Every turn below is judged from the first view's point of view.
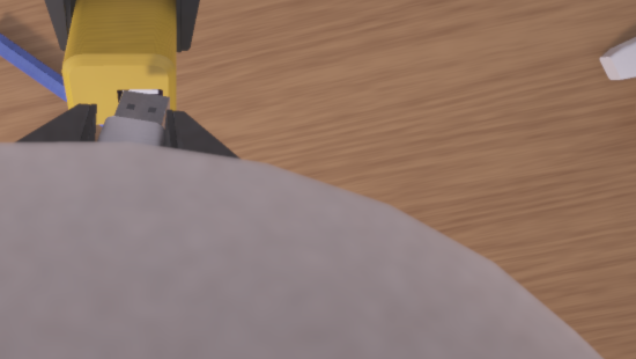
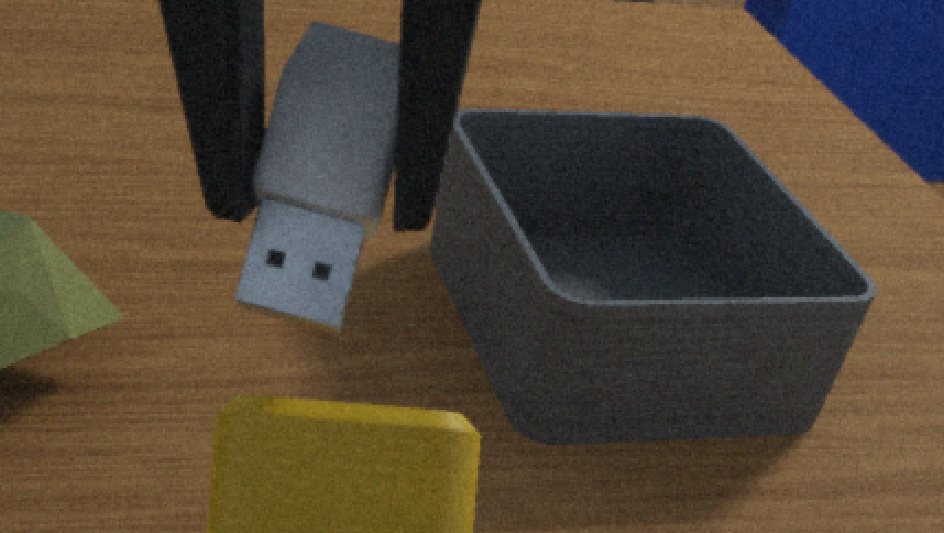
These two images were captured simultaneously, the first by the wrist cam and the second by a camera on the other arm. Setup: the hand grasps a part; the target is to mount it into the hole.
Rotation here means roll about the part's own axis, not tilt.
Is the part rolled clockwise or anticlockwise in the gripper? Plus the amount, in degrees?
4° anticlockwise
